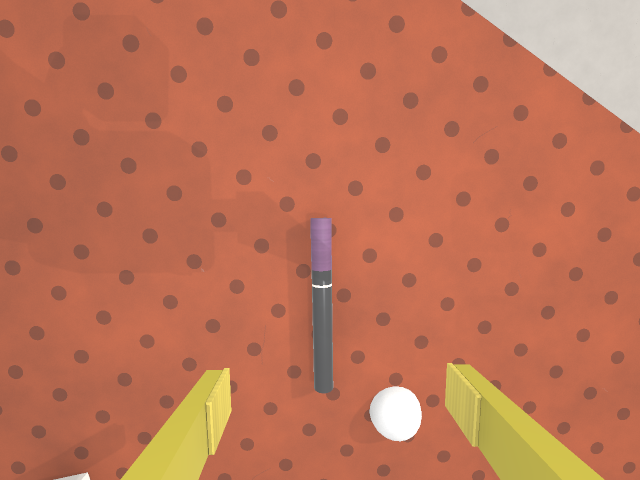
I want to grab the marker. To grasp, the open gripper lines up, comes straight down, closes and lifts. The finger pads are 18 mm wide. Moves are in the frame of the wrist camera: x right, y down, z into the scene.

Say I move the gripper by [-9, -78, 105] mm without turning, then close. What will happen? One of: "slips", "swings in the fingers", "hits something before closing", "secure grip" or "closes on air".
slips

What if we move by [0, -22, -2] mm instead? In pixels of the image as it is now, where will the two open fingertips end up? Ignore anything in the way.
[229, 332] and [447, 328]
